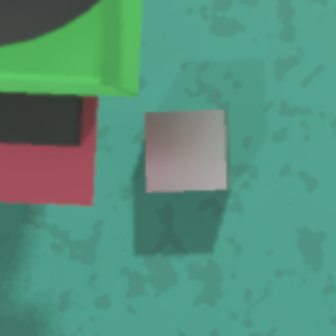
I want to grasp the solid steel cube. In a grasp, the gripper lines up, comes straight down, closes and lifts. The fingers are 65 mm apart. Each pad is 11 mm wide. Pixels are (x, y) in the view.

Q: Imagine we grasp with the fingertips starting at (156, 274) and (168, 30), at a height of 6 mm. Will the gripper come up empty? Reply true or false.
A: false
